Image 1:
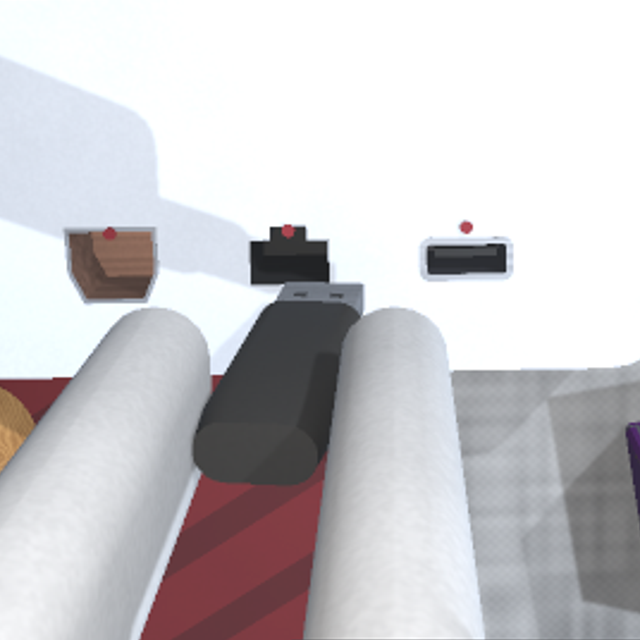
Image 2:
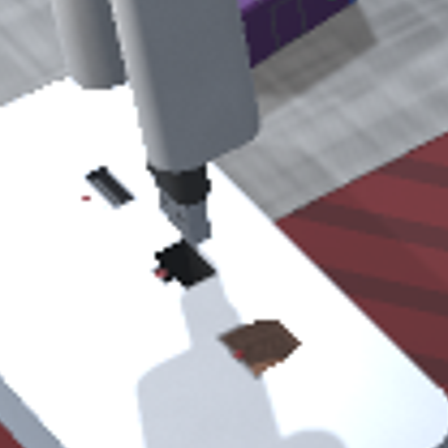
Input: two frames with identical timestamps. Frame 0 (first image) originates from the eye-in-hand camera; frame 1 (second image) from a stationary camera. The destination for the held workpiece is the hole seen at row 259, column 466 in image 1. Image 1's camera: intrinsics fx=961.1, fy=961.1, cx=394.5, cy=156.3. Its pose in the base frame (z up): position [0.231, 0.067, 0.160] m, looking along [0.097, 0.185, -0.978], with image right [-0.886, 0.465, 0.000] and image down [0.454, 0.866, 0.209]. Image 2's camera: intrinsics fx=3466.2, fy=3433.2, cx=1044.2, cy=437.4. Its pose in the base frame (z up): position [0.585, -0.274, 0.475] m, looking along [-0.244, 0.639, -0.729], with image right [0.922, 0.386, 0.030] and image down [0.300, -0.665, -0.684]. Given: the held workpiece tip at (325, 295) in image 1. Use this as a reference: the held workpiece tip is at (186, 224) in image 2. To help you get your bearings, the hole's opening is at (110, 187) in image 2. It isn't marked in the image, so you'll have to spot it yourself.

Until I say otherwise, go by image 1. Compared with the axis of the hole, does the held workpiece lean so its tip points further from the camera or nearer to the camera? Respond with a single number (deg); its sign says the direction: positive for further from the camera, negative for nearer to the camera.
0

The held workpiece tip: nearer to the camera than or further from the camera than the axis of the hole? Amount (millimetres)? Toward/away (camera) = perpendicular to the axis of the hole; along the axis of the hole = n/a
further, 4.6 mm

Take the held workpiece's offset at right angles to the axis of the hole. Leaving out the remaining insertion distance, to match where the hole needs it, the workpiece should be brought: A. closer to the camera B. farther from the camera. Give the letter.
A
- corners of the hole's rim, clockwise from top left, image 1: (426, 245), (506, 243), (506, 273), (426, 274)
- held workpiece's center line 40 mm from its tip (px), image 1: (268, 422)
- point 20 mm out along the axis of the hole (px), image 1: (477, 305)
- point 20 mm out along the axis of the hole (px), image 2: (92, 109)
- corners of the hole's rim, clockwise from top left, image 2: (82, 175), (104, 165), (137, 198), (115, 209)
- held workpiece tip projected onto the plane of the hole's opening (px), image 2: (189, 238)
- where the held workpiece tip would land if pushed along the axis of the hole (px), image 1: (326, 287)
